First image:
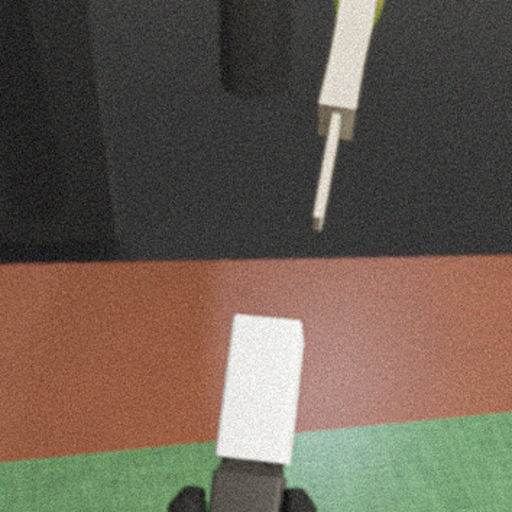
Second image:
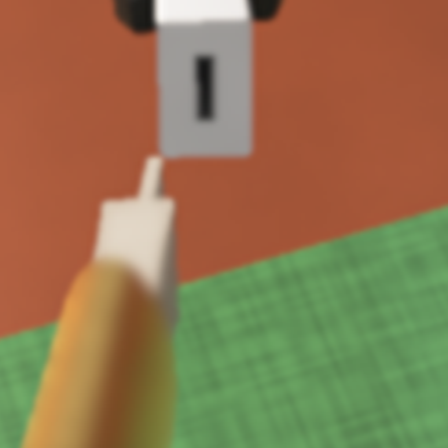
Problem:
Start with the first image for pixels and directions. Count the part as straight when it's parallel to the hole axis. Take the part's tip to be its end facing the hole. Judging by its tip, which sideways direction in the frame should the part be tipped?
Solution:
Right
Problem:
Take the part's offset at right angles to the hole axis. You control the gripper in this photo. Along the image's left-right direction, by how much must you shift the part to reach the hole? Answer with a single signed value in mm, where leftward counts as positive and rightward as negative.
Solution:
+3.4 mm
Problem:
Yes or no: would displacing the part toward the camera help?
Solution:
Yes
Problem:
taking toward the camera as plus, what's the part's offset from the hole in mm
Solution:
-2.4 mm
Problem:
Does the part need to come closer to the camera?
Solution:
Yes.
